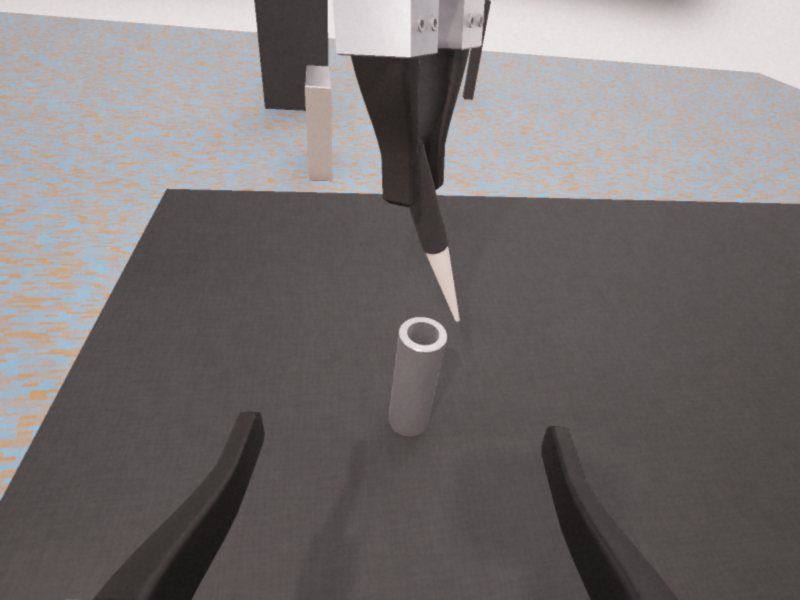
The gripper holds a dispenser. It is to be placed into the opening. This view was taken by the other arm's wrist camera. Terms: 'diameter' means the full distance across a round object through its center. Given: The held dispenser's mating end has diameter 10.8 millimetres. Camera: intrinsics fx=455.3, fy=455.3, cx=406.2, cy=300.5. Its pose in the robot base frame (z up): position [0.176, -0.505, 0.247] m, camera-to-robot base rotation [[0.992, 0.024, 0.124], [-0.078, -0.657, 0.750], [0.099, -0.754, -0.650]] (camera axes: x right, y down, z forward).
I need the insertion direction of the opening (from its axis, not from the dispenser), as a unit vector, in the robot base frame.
[0.00, 0.00, -1.00]

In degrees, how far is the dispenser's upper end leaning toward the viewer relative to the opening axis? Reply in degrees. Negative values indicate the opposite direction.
10

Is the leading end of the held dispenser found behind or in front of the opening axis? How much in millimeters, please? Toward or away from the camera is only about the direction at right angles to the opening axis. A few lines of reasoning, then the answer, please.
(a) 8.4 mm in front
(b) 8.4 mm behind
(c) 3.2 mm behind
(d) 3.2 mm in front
Bottom at (457, 320), opening at (423, 333)
Gap along the axis ≈ 6.6 mm
Pushed straight in, it lands at (455, 329)
Its miss has a component of 10.9 px away from the viewer
Scale that way ≈ 1.29 px/mm
Offset = 10.9 / 1.29 = 8.4 mm
Final answer: b

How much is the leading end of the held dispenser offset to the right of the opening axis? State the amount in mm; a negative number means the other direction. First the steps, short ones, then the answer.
Bottom at (457, 320), opening at (423, 333)
Gap along the axis ≈ 6.6 mm
Pushed straight in, it lands at (455, 329)
Its miss has a component of 30.6 px to the right
Scale that way ≈ 1.87 px/mm
Offset = 30.6 / 1.87 = 16.4 mm
Final answer: 16.4

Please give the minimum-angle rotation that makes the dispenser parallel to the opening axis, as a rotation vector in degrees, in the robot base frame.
[-4, 21, 0]

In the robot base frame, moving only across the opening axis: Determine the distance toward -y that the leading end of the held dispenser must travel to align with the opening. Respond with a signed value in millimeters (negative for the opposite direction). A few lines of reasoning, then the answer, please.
Move to the right ≈ -16.4 mm, along [0.96, -0.27, 0.00]
Move away from the viewer ≈ -8.5 mm, along [0.27, 0.96, 0.00]
y: -16.4 × -0.27 + -8.5 × 0.96 = -3.7 mm
Final answer: 3.7

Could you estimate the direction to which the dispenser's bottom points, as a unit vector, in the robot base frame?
[0.36, 0.07, -0.93]

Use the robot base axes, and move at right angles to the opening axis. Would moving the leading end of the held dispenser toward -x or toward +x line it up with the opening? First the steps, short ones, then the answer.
Move to the right ≈ -16.4 mm, along [0.96, -0.27, 0.00]
Move away from the viewer ≈ -8.5 mm, along [0.27, 0.96, 0.00]
x: -16.4 × 0.96 + -8.5 × 0.27 = -18.0 mm
Final answer: -x

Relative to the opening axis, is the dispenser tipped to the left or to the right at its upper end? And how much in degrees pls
19 deg left

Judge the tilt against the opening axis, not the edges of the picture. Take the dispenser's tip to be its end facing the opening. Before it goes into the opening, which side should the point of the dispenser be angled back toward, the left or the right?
It should be angled back toward the left.
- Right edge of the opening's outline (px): (439, 336)
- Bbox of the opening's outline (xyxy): [406, 321, 439, 345]
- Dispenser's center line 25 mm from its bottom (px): (448, 288)
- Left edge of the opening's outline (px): (407, 329)
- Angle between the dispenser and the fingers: 20 deg
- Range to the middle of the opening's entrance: 24.3 cm
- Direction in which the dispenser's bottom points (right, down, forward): [0.26, 0.66, 0.70]
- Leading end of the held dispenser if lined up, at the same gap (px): (424, 324)
